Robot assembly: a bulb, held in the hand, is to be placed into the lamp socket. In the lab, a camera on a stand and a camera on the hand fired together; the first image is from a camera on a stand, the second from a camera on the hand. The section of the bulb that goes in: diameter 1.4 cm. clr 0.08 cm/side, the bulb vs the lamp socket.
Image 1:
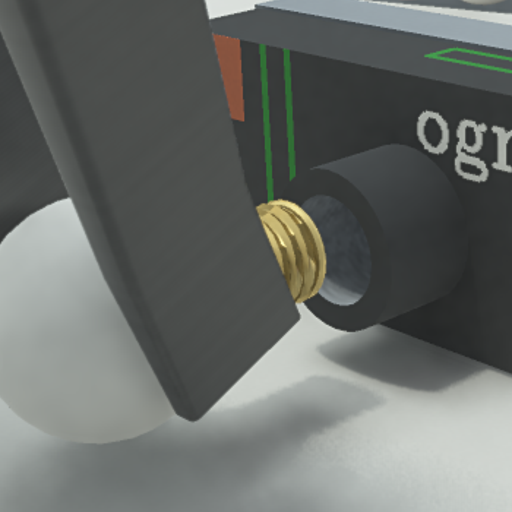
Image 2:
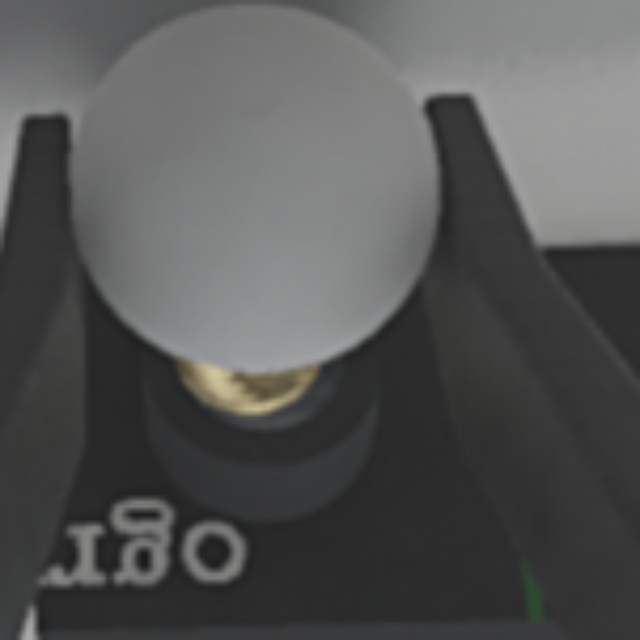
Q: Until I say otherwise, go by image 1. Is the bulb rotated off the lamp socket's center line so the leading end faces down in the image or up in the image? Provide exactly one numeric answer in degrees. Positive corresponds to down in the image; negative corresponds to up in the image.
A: 0

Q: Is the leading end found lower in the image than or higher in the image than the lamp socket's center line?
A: higher

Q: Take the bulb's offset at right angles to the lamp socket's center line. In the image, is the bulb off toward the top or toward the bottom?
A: Top

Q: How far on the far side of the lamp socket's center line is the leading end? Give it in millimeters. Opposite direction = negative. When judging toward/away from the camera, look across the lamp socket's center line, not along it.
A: -3

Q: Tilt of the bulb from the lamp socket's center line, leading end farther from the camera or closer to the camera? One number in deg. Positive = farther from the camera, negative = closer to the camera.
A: 0
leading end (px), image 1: (293, 249)
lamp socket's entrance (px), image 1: (331, 250)
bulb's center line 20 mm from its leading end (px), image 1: (174, 290)
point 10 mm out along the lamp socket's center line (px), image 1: (277, 269)
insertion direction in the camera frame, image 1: [0.76, -0.17, 0.63]
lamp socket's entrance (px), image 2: (261, 353)
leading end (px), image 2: (246, 346)
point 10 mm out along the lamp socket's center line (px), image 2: (263, 309)
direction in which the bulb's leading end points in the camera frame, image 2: [0.12, 0.52, 0.85]
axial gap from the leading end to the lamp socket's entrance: 8 mm
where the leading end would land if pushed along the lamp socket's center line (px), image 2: (245, 382)
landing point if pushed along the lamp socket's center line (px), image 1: (339, 232)

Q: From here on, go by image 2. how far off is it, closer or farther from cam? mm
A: closer, 3 mm

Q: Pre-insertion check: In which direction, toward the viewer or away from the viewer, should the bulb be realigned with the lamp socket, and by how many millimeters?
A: Away from the viewer, 3 mm
